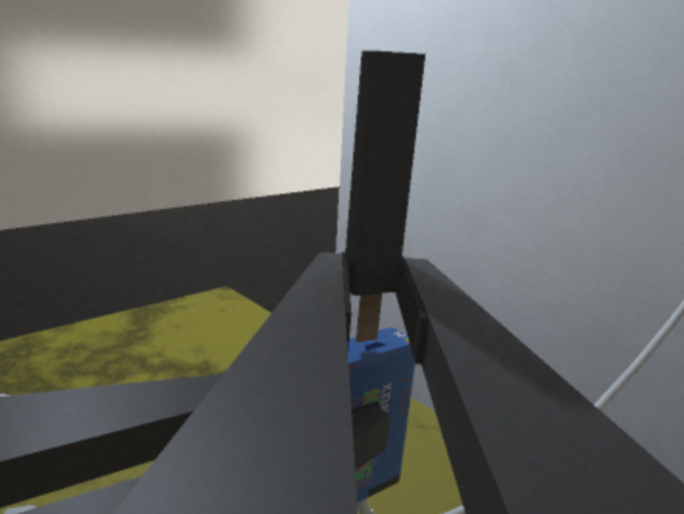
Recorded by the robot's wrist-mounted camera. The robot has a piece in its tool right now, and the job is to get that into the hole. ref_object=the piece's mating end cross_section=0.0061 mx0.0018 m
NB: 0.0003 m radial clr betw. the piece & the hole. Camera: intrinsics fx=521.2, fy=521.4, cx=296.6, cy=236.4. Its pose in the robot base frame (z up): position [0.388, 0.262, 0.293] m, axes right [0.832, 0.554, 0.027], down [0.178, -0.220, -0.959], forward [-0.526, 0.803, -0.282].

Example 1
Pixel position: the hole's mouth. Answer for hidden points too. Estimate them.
(374, 345)
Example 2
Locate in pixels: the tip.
(365, 339)
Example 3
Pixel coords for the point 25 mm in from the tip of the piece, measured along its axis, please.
(374, 245)
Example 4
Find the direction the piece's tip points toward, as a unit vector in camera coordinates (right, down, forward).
[-0.05, 0.95, 0.31]
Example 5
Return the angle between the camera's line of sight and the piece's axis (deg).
61
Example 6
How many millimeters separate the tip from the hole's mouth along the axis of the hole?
2 mm
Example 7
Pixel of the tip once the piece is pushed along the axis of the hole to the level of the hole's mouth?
(364, 348)
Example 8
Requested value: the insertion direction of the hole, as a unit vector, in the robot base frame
[-0.03, 0.01, -1.00]
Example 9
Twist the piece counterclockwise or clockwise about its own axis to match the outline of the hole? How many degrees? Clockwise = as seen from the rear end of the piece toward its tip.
Hard to tell from this view: somewhere between 8° counterclockwise and 38° counterclockwise. I'd look again from closer, or from another side.
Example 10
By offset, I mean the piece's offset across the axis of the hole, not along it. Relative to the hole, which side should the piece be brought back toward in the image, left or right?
Right
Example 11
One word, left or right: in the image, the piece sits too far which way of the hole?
left
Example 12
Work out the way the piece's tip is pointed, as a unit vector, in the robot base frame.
[-0.03, 0.01, -1.00]
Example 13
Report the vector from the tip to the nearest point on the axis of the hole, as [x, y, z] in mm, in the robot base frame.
[1.4, 2.8, 0.0]
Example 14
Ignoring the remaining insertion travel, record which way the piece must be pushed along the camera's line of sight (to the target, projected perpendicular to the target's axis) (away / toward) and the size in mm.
Away, 2 mm
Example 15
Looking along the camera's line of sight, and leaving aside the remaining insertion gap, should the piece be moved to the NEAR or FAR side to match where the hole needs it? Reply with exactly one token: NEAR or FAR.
FAR
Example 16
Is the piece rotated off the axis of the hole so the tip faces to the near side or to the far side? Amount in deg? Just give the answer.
0°
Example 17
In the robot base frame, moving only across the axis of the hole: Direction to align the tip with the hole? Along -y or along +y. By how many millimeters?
3 mm +y
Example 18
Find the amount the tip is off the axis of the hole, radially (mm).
3
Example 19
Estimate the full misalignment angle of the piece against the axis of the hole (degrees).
0
